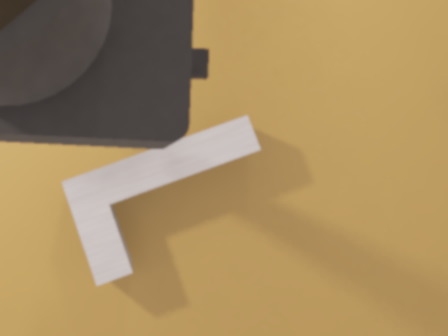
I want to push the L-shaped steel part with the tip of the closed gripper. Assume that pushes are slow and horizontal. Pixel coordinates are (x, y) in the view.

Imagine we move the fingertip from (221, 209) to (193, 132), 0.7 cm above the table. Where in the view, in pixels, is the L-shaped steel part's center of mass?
(145, 185)

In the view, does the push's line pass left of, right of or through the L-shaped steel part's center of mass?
Right of it

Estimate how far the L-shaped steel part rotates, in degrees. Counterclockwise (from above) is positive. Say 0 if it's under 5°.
26
